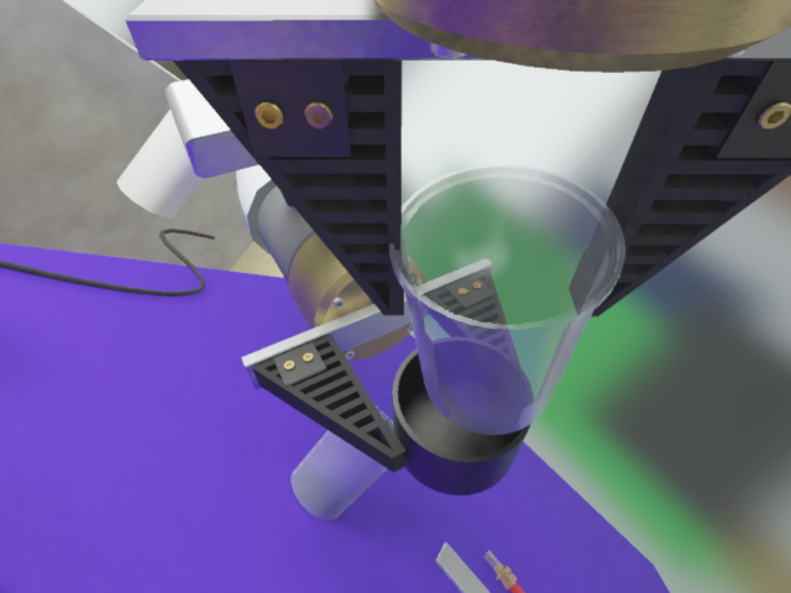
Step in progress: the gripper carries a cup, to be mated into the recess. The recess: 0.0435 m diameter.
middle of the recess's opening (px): (462, 392)
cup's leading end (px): (487, 373)
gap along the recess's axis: 10.9 mm
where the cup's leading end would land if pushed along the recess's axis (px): (482, 390)

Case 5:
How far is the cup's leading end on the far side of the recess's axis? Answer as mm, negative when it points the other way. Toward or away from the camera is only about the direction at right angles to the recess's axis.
2.9

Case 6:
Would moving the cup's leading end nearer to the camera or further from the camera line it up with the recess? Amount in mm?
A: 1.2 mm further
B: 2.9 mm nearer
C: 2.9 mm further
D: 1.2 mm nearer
B

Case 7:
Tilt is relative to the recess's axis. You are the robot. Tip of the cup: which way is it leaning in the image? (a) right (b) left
a

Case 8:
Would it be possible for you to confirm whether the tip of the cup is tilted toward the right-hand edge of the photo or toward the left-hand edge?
It is tilted toward the right-hand edge.

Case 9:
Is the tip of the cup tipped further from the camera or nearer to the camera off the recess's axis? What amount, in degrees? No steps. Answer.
further, 6°

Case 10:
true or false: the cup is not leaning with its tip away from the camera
false
